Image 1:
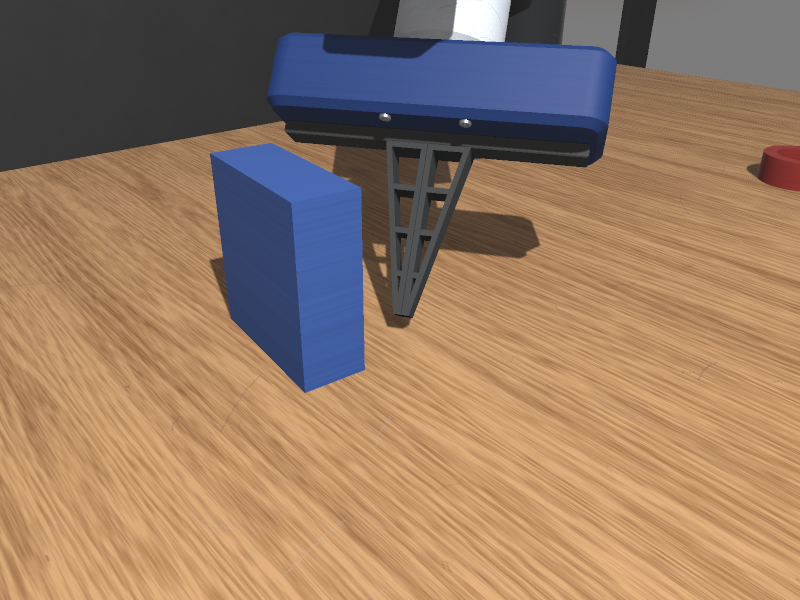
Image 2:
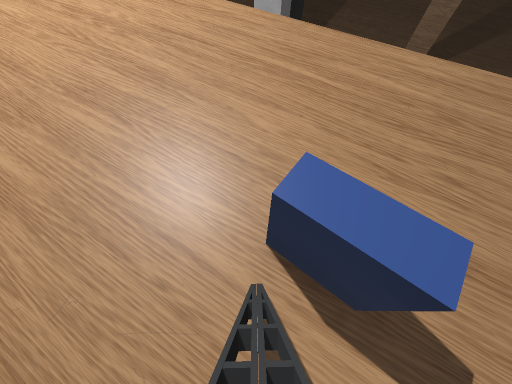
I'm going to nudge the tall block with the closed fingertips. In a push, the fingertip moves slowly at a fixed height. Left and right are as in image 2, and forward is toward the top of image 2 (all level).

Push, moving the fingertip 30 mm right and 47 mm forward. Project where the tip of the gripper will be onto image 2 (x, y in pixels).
(298, 218)

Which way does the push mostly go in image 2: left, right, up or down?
up

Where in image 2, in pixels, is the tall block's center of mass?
(334, 243)

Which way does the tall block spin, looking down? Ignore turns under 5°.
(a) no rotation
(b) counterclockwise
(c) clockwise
c
